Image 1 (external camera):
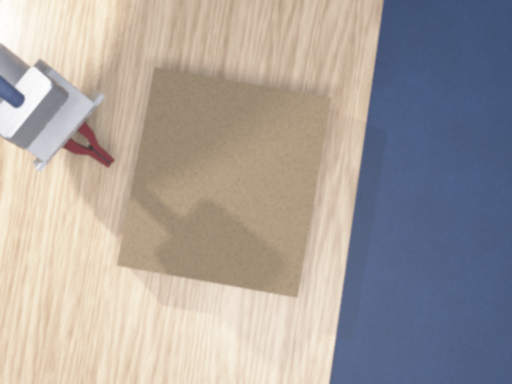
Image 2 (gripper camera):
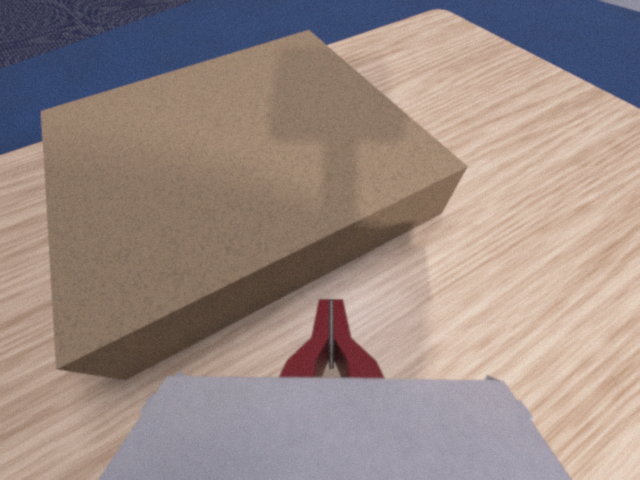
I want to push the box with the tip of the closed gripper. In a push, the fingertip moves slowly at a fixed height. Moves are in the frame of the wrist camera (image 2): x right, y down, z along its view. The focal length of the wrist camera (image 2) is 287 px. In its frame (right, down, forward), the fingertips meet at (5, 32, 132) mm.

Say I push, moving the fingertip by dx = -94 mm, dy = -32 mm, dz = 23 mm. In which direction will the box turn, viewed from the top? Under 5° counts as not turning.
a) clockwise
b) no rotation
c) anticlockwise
a

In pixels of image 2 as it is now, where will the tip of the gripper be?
(156, 241)

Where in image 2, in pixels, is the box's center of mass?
(239, 162)
